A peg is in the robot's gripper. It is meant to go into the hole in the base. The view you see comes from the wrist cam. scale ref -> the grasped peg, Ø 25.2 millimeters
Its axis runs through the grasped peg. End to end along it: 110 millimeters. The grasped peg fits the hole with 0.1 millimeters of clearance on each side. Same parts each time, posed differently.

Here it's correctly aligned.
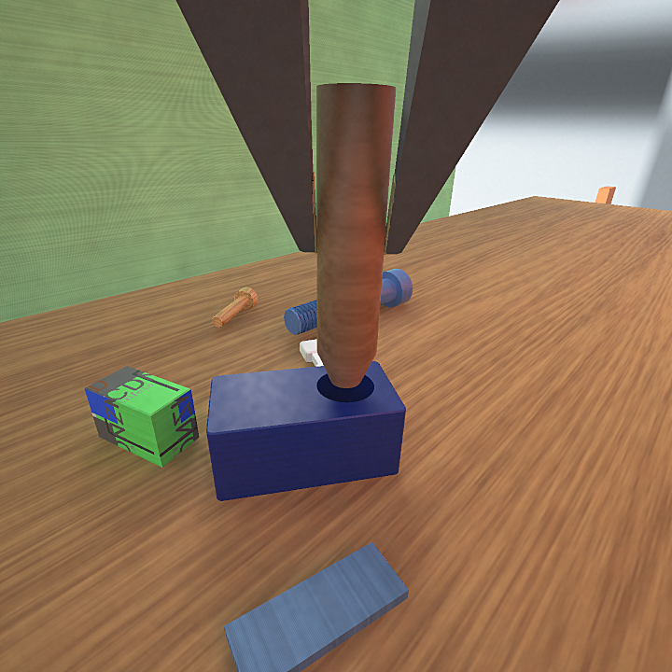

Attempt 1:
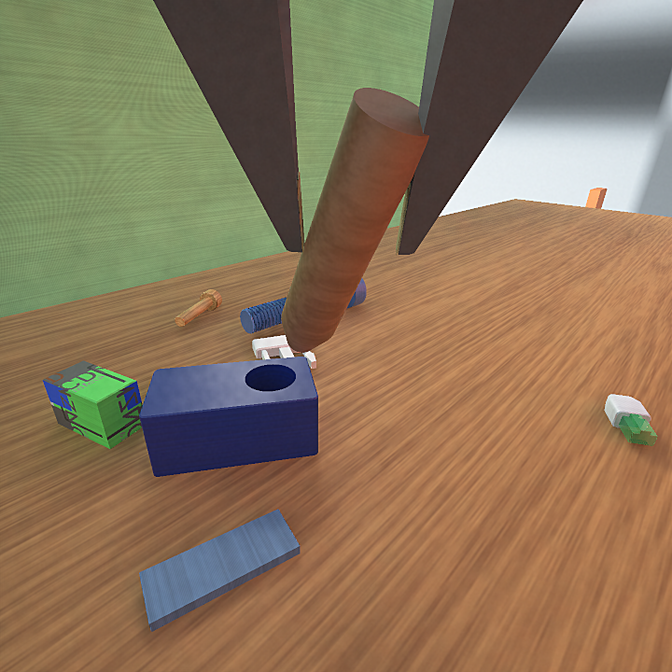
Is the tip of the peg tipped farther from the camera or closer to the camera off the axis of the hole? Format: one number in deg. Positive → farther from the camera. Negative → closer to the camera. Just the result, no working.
26.1
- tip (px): [300, 341]
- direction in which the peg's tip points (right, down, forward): [-0.31, 0.60, 0.74]
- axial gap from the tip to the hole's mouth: 20.9 mm

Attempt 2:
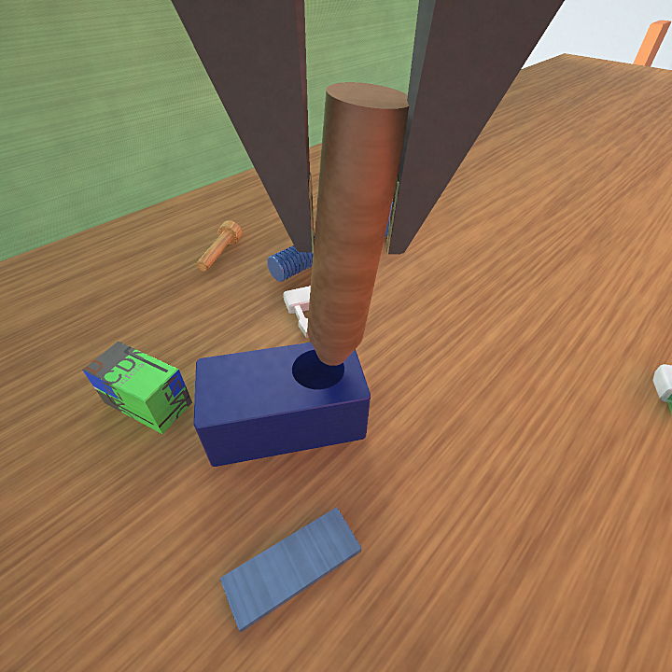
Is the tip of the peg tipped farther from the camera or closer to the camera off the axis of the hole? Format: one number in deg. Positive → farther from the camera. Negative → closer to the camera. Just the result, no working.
-0.4
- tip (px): [332, 355]
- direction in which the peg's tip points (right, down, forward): [-0.11, 0.71, 0.70]
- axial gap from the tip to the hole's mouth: 7.8 mm

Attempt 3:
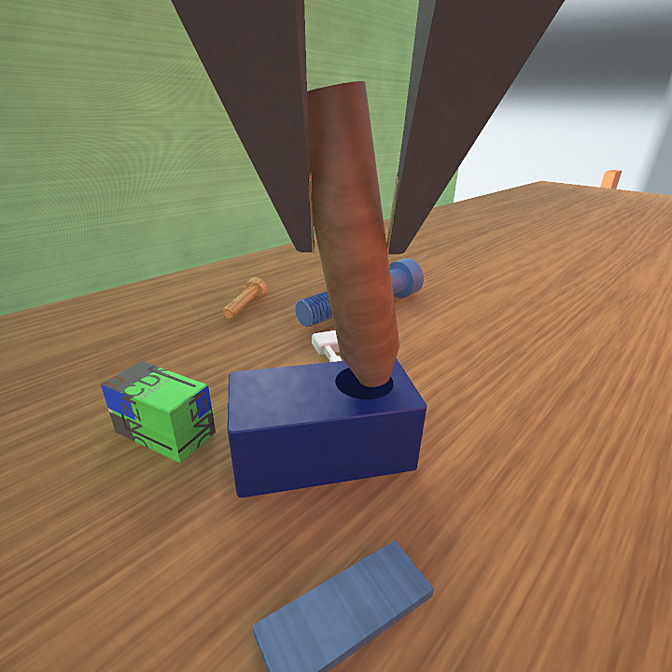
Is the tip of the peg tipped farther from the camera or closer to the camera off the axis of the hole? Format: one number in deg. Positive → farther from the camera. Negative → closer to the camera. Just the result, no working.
-0.9
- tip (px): [374, 378]
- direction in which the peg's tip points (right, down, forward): [0.18, 0.88, 0.44]
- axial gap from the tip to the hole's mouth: 1.5 mm

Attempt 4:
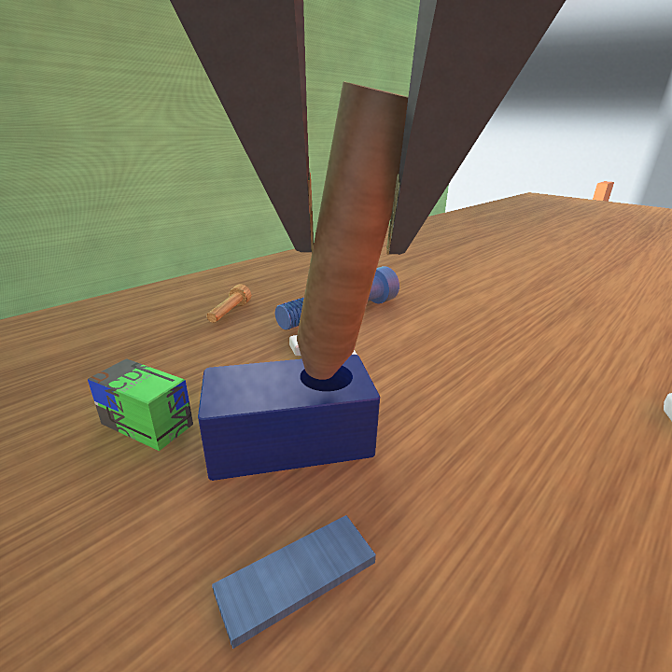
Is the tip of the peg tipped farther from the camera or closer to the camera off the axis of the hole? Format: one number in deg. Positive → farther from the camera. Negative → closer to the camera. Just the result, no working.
5.6
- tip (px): [319, 369]
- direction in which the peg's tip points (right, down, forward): [-0.20, 0.82, 0.53]
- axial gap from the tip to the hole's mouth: 9.7 mm

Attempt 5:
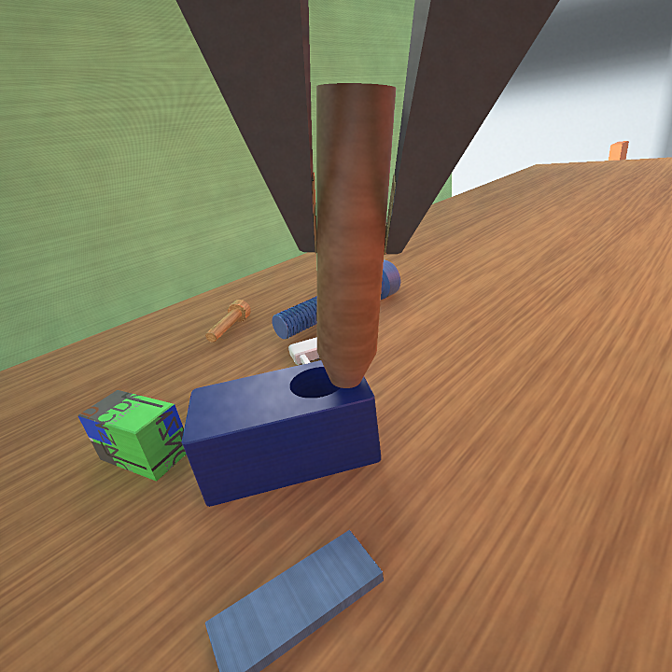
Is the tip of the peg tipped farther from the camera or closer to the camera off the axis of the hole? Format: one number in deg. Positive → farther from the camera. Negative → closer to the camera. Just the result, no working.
1.0
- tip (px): [345, 379]
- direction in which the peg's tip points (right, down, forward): [-0.02, 0.89, 0.45]
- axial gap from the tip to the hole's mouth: 2.0 mm
